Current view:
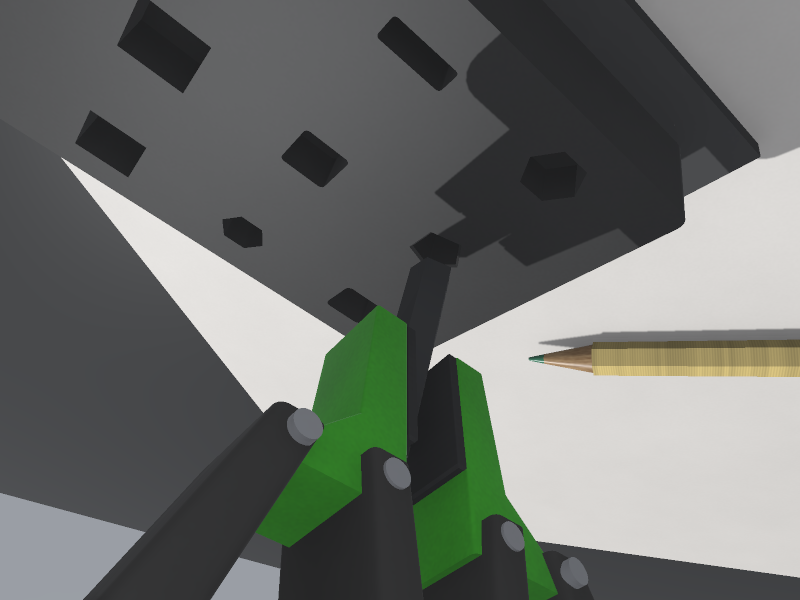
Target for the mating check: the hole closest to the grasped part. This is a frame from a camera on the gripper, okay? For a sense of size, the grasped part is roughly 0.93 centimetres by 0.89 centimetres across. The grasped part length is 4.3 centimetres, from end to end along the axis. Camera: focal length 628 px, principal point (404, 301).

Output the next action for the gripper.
It's lined up and straight, so push it straight in.
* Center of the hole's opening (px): (436, 252)
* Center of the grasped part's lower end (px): (432, 272)
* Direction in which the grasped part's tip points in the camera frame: [0.22, -0.77, 0.60]
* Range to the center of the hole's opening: 14.4 cm
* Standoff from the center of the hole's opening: 6.0 mm
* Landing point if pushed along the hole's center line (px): (437, 252)
